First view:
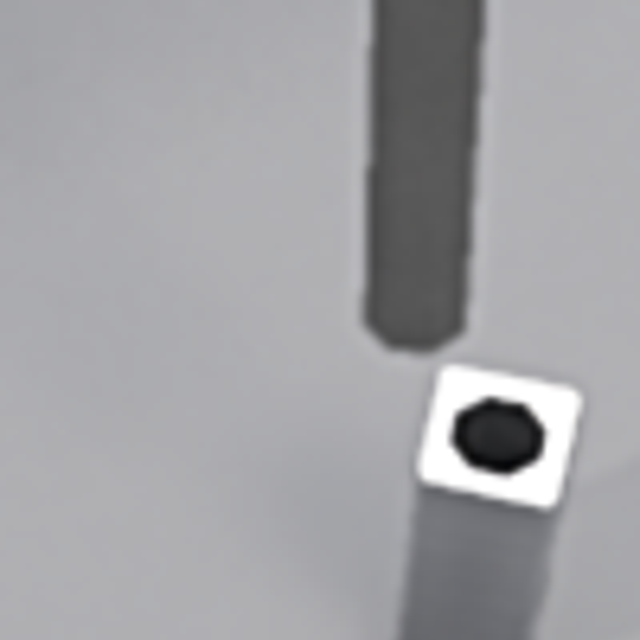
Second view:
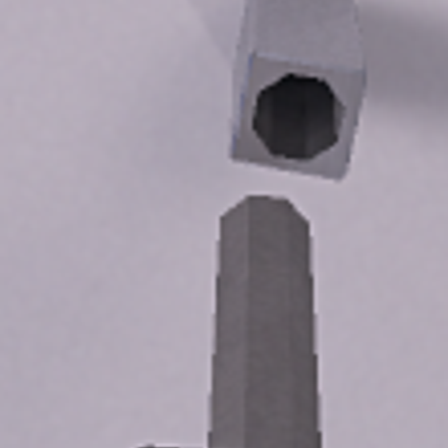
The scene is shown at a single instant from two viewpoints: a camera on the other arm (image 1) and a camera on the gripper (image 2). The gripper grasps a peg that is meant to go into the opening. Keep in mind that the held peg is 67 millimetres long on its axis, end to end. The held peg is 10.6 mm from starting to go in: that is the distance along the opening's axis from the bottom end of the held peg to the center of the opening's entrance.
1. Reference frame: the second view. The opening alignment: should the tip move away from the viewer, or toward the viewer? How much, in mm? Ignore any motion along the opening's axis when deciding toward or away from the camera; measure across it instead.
6.7 mm toward
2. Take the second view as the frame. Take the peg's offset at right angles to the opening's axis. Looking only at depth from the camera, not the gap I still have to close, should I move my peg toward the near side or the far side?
Toward the near side.
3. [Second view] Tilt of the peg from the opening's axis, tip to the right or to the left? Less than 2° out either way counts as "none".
none
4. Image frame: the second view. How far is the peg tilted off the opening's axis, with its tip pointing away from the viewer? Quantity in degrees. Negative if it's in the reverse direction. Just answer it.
-3
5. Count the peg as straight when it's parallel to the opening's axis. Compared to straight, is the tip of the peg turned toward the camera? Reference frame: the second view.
Yes
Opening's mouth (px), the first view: (498,435)
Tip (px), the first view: (416,311)
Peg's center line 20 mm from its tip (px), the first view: (423,135)
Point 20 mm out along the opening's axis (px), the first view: (523,271)
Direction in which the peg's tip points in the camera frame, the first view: [0.00, 0.51, 0.86]
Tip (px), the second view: (263,236)
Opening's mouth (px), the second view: (298,117)
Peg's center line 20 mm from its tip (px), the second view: (263,351)
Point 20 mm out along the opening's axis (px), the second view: (303,201)
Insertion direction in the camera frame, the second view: [0.04, -0.28, 0.96]
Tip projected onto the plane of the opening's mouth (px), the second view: (263,190)
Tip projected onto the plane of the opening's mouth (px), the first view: (405,397)
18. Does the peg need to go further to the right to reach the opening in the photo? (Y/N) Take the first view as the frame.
Y
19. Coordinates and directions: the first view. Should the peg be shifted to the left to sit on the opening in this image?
No
